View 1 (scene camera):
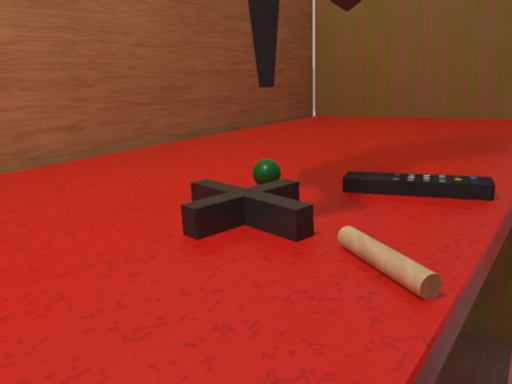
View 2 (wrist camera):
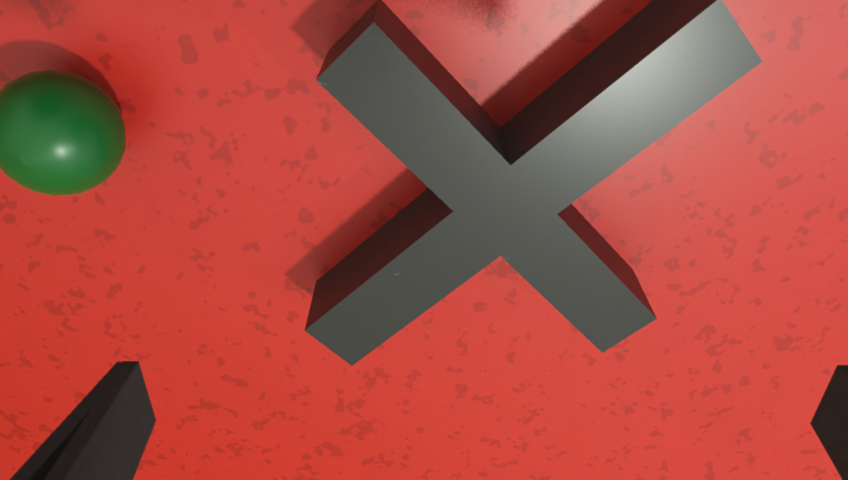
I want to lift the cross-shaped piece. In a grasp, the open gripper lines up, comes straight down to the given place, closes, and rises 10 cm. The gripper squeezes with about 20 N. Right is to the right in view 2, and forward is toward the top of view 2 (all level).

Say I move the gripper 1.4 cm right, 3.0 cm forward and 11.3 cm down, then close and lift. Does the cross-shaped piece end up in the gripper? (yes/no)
no
